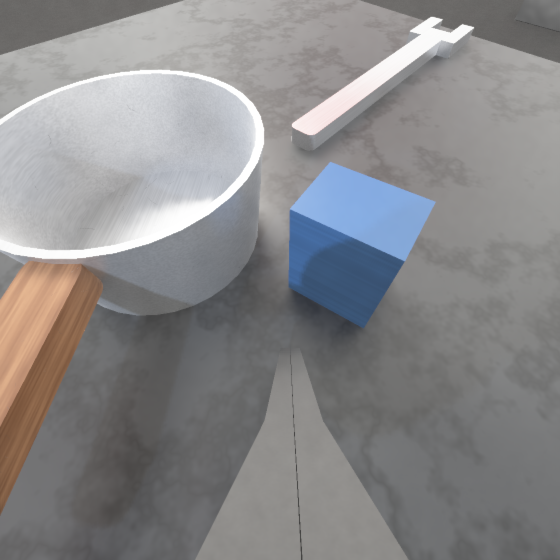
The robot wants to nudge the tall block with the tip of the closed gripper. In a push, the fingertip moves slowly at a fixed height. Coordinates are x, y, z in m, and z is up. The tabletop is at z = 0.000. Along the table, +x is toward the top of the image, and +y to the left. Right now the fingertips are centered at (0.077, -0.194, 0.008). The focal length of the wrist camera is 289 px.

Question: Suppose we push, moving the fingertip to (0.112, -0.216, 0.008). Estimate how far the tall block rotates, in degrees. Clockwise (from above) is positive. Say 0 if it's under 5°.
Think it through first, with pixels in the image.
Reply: The push goes from (290, 357) to (331, 292).
In the image, it goes mostly up.
The center of mass is at (348, 252). Projected to the push's height, it's at (340, 277).
The push's line passes through the center of mass.
Pushing up, through the center of mass, slides it with almost no turn.
Answer: 0

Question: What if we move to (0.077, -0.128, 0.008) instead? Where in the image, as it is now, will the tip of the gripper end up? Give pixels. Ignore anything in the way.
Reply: (152, 358)
